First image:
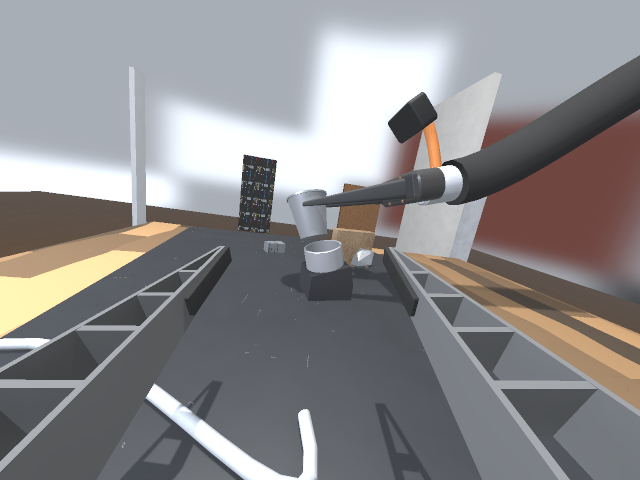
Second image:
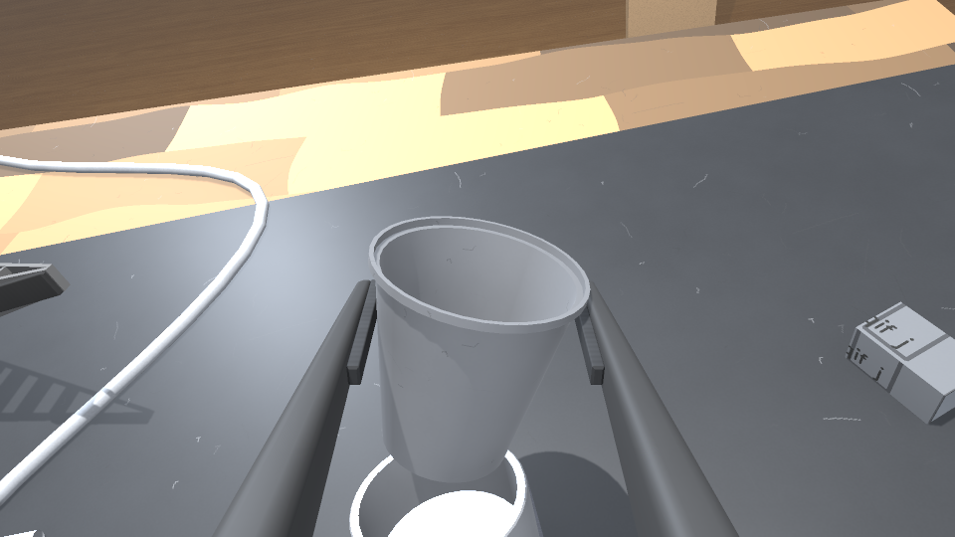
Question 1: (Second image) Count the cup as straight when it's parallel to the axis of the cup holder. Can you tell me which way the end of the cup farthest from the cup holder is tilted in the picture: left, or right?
Right
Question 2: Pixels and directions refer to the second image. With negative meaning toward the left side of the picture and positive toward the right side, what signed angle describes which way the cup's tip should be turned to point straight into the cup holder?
+21°
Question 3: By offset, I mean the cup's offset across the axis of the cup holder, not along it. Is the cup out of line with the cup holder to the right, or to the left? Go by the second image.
right
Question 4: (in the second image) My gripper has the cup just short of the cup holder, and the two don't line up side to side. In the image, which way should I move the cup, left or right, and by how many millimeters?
Left, 6.1 mm
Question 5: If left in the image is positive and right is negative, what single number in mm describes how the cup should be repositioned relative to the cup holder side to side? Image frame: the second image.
+6.1 mm
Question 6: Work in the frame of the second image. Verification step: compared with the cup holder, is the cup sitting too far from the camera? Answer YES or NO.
YES
